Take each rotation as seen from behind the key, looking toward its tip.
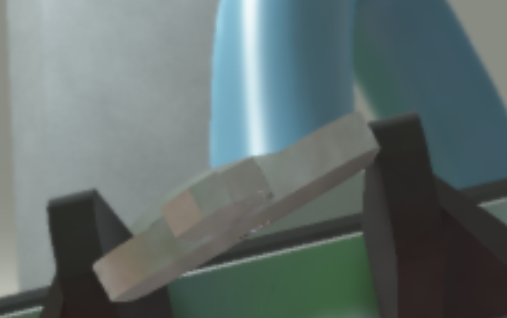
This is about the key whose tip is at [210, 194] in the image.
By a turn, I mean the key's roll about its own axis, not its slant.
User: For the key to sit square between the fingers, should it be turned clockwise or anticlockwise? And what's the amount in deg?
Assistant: 17 degrees anticlockwise

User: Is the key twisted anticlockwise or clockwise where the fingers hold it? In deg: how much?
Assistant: 17 degrees clockwise

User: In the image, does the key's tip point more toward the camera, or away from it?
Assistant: toward
